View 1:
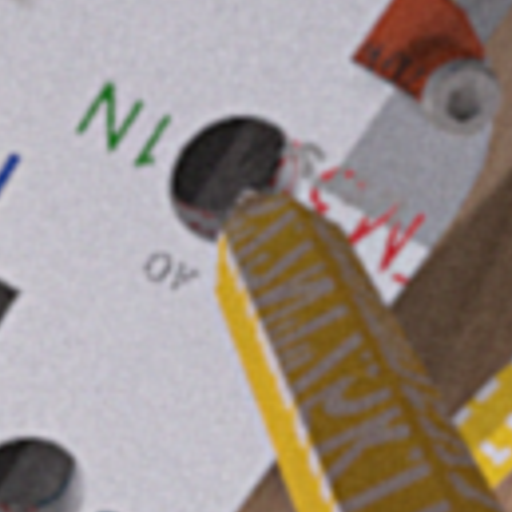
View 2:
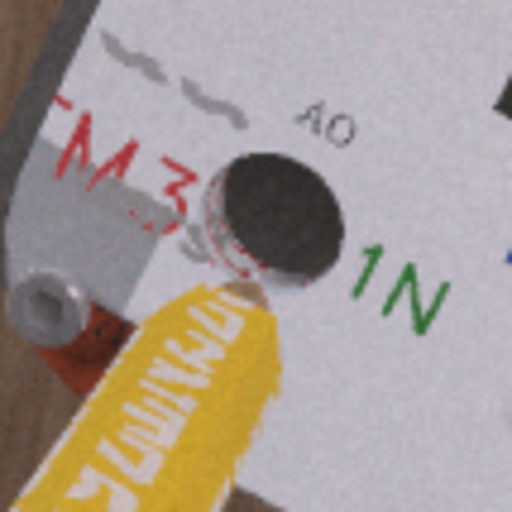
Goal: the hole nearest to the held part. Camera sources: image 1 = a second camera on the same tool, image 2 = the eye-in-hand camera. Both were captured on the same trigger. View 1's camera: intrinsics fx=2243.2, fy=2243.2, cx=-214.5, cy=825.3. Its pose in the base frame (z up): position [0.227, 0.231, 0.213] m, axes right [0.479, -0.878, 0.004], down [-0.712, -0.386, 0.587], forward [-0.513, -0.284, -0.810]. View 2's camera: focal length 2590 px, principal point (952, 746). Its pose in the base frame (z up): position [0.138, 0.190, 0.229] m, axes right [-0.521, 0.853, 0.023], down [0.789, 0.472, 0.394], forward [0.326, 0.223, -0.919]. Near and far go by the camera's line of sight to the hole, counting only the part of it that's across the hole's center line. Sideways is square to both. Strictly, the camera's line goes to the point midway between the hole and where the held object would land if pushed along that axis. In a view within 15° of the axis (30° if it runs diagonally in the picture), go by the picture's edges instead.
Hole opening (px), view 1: (235, 181)
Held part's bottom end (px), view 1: (247, 196)
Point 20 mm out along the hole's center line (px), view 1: (285, 287)
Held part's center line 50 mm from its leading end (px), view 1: (382, 483)
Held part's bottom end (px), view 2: (256, 282)
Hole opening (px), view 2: (271, 224)
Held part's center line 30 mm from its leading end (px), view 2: (159, 444)
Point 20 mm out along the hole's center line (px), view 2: (199, 293)
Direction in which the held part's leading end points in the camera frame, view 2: [-0.06, -0.46, 0.89]
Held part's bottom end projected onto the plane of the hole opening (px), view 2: (284, 254)
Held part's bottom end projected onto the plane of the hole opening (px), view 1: (227, 154)

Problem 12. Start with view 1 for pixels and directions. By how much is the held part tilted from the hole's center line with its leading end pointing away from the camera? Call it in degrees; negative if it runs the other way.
4.5

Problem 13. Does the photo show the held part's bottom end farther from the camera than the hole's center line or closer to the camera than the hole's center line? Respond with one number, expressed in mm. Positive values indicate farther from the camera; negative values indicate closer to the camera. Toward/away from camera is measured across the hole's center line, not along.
-2

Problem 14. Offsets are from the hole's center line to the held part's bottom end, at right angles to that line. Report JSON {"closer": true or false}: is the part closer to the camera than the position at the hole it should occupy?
{"closer": true}
